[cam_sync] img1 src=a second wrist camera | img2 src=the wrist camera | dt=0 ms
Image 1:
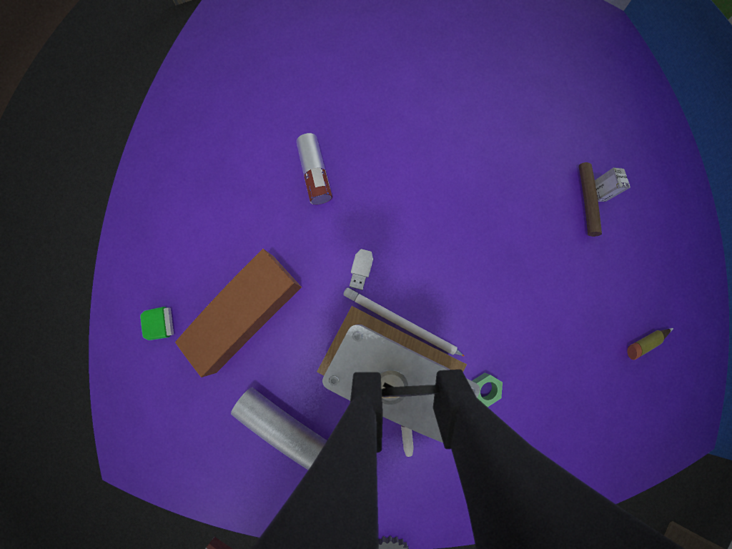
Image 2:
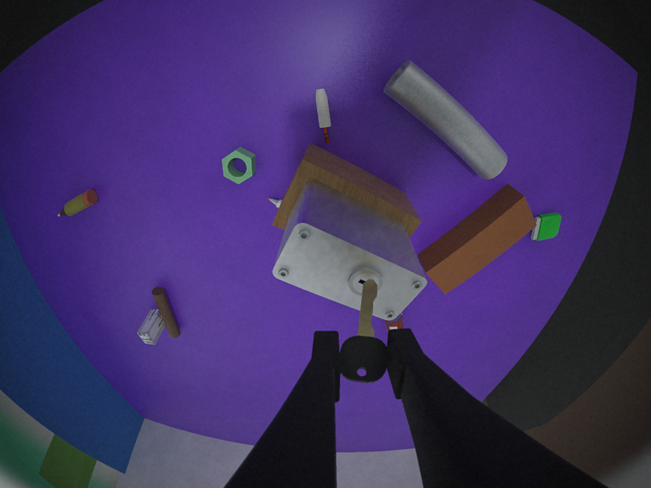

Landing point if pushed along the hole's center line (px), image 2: (370, 277)
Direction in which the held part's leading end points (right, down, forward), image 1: [-0.14, 0.42, 0.90]
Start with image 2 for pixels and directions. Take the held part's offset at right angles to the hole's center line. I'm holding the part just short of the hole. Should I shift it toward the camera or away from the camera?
I should shift it away from the camera.
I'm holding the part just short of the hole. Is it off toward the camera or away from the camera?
It's off toward the camera.
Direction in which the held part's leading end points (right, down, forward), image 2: [0.16, -0.74, 0.65]
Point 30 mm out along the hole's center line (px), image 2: (371, 328)
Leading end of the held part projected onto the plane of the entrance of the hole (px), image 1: (386, 395)
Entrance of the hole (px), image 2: (365, 283)
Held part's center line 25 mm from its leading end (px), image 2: (366, 326)
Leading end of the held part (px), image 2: (370, 280)
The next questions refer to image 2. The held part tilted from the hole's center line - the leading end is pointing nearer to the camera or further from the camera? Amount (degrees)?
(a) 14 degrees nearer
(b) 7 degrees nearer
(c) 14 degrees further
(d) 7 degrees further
a
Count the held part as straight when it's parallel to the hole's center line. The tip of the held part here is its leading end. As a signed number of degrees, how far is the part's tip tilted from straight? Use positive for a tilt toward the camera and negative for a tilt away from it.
+14°
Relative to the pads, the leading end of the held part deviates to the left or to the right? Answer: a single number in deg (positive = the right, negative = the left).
9
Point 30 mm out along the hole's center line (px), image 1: (396, 403)
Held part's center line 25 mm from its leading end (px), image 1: (399, 393)
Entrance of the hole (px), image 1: (390, 387)
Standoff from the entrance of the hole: 2.2 mm
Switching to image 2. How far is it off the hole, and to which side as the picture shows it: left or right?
2.8 mm to the right
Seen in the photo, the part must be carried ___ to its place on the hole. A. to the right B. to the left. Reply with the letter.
B
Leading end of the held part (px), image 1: (386, 396)
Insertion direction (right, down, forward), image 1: [0.00, 0.16, 0.99]
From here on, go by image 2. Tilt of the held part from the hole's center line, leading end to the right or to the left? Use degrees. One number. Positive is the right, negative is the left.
11
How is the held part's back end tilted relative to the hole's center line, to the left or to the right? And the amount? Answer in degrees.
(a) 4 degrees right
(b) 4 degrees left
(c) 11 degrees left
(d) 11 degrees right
c
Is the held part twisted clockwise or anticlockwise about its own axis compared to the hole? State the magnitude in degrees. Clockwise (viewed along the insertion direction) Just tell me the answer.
28 degrees anticlockwise
